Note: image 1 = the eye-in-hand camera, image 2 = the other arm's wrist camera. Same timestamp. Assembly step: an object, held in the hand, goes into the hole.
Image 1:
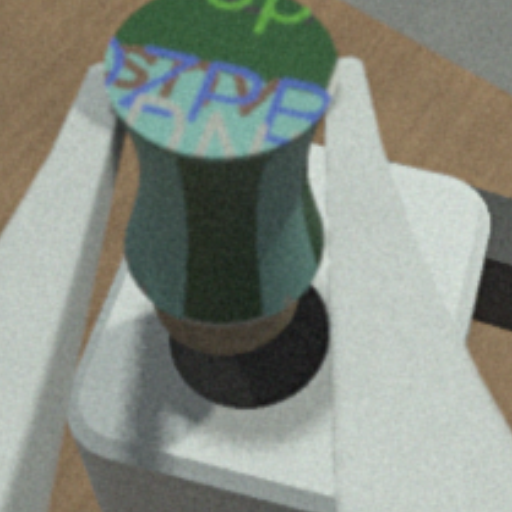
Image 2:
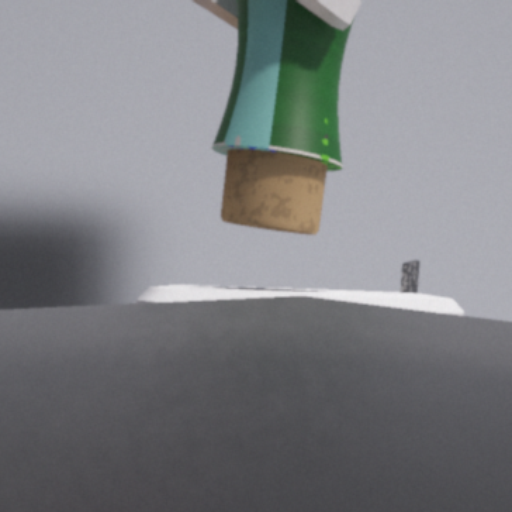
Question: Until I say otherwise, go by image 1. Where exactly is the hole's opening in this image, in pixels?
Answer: (250, 332)

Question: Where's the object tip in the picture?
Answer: (226, 293)

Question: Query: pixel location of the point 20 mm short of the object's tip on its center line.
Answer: (224, 175)

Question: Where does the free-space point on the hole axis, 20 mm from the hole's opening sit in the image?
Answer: (242, 241)

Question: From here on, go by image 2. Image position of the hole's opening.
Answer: (270, 289)

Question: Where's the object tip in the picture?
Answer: (269, 228)

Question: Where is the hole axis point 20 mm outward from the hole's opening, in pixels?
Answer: (274, 148)

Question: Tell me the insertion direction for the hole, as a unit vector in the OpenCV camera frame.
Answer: [-0.04, 0.99, 0.16]

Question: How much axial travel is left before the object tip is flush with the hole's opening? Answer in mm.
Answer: 8.9 mm

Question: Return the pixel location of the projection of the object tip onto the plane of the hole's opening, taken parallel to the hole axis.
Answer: (267, 289)

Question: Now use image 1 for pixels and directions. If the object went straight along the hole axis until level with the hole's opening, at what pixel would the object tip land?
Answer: (230, 331)

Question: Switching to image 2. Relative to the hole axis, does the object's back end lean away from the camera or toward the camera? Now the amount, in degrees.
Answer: 1° toward

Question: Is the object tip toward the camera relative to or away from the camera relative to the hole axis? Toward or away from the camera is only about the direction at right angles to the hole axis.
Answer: Away

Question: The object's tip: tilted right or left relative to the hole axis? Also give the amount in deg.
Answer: 6° left

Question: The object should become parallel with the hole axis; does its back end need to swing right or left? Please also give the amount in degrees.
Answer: 6° left
